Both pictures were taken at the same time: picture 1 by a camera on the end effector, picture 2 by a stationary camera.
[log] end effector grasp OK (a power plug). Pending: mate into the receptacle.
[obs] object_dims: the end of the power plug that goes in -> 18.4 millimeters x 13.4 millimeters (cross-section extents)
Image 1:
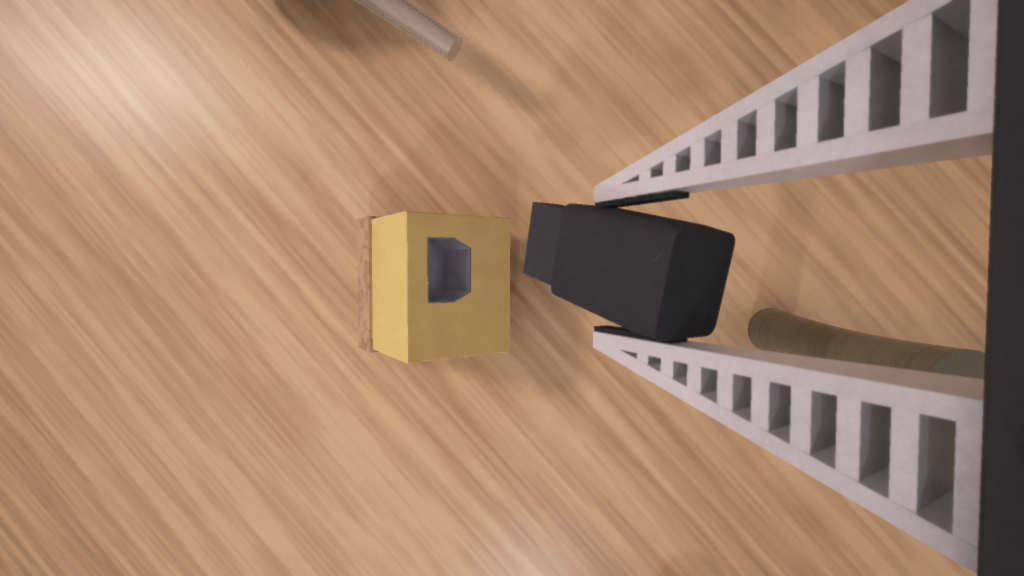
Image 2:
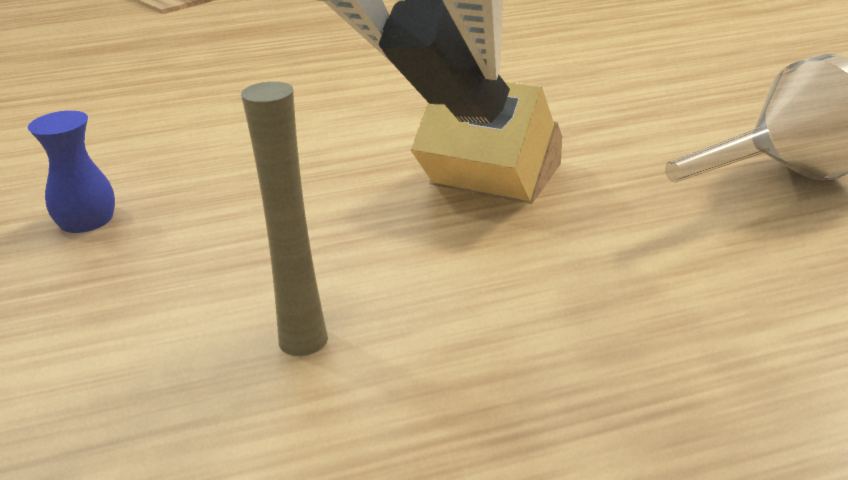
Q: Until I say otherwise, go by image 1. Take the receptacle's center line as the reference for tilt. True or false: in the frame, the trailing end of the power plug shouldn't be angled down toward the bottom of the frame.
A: True
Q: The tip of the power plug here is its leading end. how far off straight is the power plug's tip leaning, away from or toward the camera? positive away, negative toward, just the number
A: +2°
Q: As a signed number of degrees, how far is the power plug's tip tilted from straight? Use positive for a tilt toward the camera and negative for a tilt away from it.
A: -2°
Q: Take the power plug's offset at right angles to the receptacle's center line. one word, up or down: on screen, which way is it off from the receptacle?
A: up
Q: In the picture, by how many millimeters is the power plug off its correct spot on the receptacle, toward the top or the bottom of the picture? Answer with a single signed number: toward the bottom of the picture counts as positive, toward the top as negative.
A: -8 mm
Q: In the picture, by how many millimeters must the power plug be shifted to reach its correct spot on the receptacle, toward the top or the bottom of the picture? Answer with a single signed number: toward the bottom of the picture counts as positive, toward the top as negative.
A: +8 mm
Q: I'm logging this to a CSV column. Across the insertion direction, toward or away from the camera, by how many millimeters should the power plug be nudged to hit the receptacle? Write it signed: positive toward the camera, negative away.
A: 14
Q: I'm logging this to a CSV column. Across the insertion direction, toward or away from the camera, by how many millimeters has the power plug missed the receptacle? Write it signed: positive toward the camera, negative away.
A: -14
